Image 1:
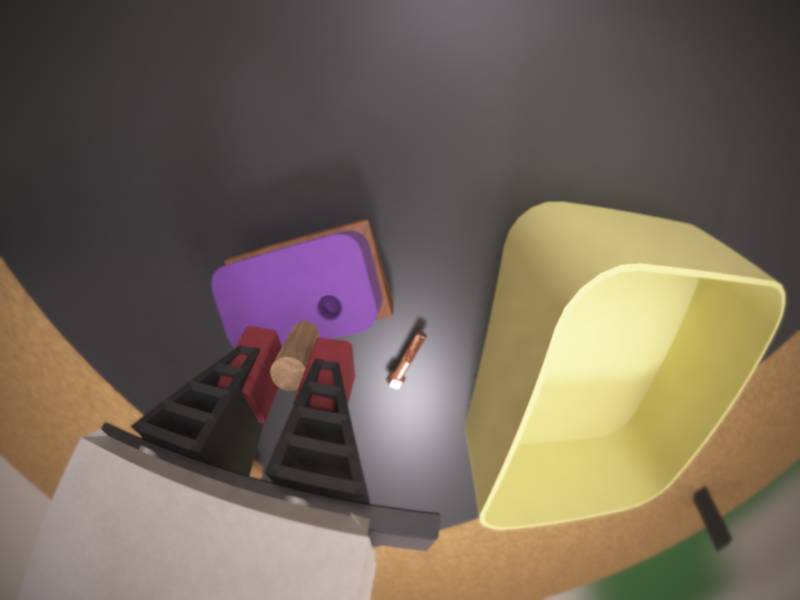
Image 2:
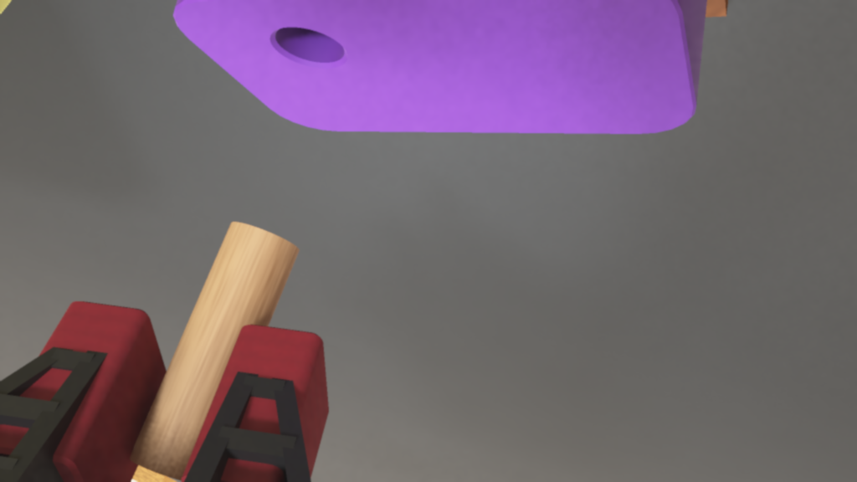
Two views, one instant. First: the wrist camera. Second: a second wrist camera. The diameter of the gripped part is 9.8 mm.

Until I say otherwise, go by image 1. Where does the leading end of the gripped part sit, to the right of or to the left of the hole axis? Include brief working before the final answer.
Tip at [305, 334], hole at [328, 307]
Gap along the axis ≈ 29.8 mm
Pushed straight in, it lands at [326, 310]
Its miss has a component of 2.5 px left
Scale that way ≈ 2.3 px/mm
Offset = 2.5 / 2.3 = 1.1 mm
Answer: left

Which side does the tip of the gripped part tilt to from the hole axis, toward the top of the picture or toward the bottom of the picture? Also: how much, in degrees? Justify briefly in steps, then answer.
Tip at [305, 334]
30 mm back along its center line: [290, 370]
If it were straight, that would be at [272, 370]
The difference has a component of 0.8 px toward the top of the picture
At about 3.38 px/mm, that's 0.8 / 3.38 = 0.2 mm
Its back end leans asin(0.2 / 30) = 0° that way
Answer: 0°

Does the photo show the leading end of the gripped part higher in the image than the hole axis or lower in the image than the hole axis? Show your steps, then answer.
Tip at [305, 334], hole at [328, 307]
Gap along the axis ≈ 29.8 mm
Pushed straight in, it lands at [326, 310]
Its miss has a component of 3.6 px toward the bottom of the picture
Scale that way ≈ 2.31 px/mm
Offset = 3.6 / 2.31 = 1.6 mm
Answer: lower
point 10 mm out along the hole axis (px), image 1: [322, 314]
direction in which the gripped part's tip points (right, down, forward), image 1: [-0.11, -0.23, 0.97]
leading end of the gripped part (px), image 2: [265, 236]
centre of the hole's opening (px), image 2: [309, 48]
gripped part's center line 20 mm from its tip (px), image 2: [206, 376]
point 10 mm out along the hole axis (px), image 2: [293, 109]
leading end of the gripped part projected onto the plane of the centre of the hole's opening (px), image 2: [313, 43]

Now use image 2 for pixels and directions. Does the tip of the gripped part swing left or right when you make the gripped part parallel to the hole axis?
left

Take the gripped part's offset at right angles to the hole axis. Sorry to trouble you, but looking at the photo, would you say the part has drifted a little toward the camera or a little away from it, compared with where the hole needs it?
toward

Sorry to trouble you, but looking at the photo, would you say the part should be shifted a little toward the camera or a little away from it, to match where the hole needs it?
away
